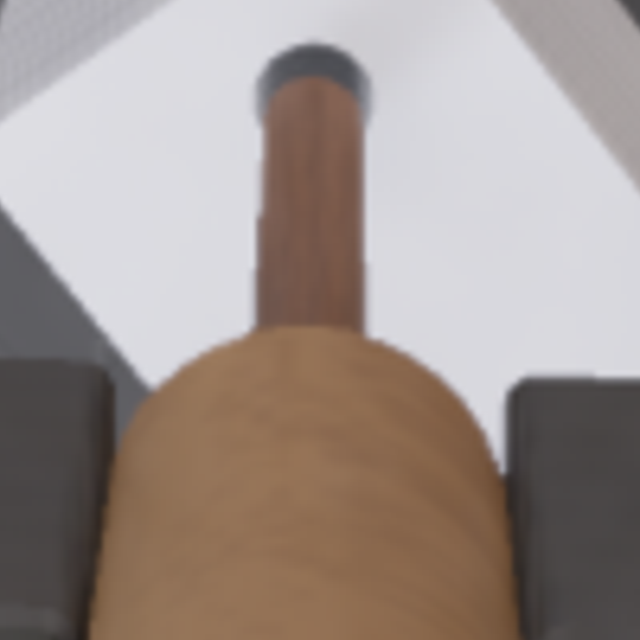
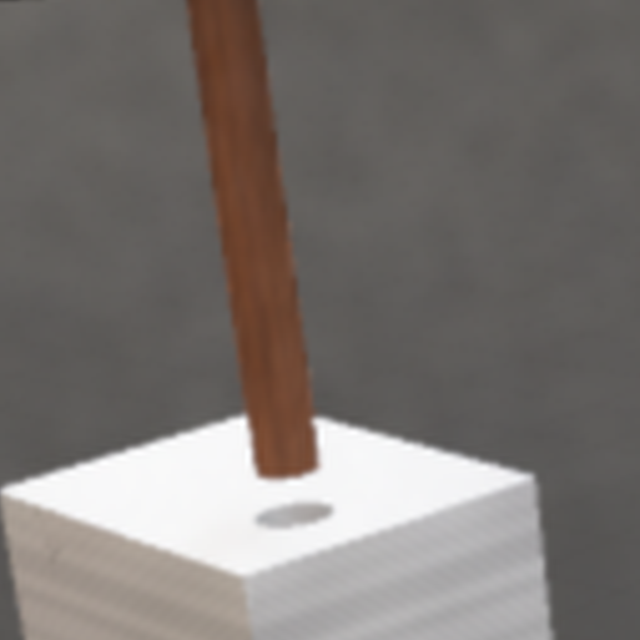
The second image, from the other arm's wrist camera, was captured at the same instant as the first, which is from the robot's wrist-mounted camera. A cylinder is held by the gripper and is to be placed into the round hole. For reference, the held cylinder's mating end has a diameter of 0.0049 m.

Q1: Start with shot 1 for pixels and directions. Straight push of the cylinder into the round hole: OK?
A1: Yes. It's lined up and straight, so slide it straight in.
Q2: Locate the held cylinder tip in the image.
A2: x=313, y=124
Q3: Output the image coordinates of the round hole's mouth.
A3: x=313, y=100
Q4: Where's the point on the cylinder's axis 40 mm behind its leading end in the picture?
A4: x=306, y=518
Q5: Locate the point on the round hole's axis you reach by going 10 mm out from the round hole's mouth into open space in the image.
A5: x=311, y=177
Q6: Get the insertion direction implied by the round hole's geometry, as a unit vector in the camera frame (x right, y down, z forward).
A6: [0.06, -0.21, 0.98]
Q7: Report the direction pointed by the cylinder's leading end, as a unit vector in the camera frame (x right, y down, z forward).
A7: [0.06, -0.21, 0.98]
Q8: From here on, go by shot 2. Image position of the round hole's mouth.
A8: x=294, y=514
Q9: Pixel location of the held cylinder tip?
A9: x=287, y=470
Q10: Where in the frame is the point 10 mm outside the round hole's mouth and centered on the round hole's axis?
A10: x=276, y=383
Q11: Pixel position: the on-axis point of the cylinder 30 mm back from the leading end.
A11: x=229, y=56
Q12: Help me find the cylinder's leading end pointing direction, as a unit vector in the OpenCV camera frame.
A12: [0.10, 0.92, 0.39]
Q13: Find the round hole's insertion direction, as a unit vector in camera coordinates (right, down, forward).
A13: [0.09, 0.92, 0.39]
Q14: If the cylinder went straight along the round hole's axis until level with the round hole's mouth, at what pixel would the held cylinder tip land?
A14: x=294, y=515
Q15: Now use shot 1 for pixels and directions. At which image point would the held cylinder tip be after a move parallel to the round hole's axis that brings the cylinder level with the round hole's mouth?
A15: x=313, y=99
